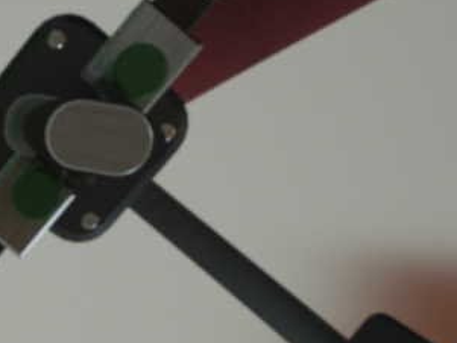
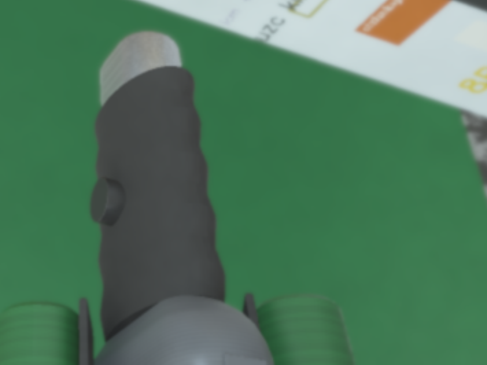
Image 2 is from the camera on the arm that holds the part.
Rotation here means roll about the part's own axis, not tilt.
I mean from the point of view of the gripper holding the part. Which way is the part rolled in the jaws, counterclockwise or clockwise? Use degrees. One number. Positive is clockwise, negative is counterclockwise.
30
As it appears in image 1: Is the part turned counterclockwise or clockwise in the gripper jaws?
Counterclockwise
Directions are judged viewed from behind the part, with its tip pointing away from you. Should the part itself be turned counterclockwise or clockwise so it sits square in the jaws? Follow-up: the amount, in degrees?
30° counterclockwise
